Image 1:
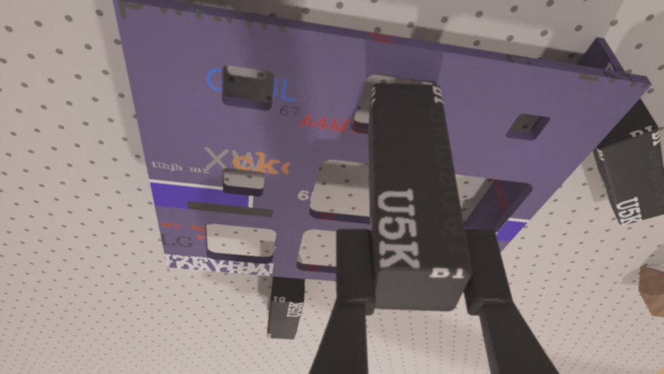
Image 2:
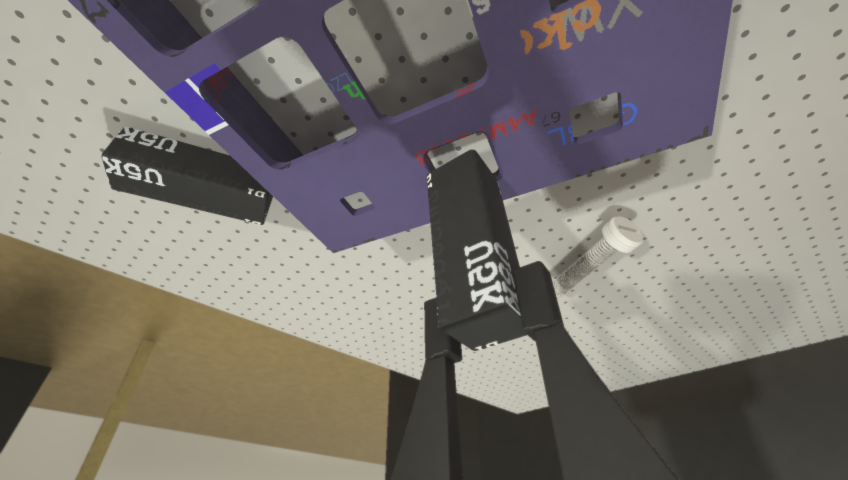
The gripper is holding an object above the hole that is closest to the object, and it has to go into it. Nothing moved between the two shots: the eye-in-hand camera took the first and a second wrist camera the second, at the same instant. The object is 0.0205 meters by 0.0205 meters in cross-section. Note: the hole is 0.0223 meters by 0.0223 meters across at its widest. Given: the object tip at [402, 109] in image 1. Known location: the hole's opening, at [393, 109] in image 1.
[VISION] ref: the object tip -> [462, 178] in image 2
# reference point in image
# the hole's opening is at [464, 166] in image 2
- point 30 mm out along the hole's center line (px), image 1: [402, 182]
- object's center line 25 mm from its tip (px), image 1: [407, 169]
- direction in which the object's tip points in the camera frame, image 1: [0.04, -0.78, 0.63]
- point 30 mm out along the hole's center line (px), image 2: [471, 227]
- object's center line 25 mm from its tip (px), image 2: [471, 228]
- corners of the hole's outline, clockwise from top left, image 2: [424, 154], [484, 132], [501, 177], [447, 195]
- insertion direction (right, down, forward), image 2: [0.00, -0.78, 0.62]
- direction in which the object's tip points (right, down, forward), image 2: [-0.04, -0.77, 0.63]
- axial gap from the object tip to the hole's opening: 3 mm
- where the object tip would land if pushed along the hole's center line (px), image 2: [462, 173]
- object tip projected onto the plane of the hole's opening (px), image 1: [401, 103]
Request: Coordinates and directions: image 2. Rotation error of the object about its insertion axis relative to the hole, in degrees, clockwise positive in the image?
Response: -10.1
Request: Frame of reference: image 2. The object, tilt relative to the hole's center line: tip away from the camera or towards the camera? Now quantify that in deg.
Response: 0.5 degrees away
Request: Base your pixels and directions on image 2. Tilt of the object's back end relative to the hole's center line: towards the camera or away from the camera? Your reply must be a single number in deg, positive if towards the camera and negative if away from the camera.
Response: 0.5
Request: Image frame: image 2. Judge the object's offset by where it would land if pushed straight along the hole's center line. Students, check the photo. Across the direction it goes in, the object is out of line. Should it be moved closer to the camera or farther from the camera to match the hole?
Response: Closer
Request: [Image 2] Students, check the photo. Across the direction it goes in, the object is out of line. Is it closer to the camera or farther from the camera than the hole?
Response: Farther
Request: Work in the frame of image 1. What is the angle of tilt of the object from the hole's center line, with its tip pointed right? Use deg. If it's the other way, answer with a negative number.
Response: 2.0
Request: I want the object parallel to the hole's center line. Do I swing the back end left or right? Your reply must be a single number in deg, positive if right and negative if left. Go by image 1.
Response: 2.0
